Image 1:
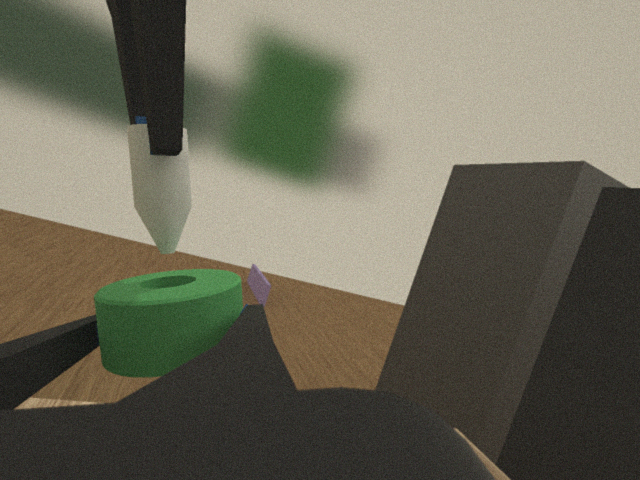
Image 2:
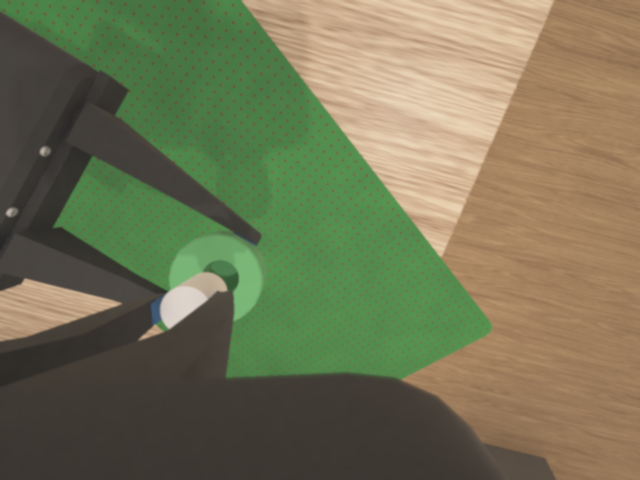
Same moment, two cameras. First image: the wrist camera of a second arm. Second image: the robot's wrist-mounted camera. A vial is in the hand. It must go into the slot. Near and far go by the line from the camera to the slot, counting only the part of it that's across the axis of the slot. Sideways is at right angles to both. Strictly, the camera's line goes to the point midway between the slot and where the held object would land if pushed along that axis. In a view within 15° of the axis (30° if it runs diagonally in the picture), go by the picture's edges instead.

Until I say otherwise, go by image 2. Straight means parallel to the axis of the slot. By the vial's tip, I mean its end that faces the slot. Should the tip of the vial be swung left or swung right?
It should be swung left.
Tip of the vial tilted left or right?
Right
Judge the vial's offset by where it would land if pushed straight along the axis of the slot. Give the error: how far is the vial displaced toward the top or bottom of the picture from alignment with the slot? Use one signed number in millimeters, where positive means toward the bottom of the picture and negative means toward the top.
+1 mm
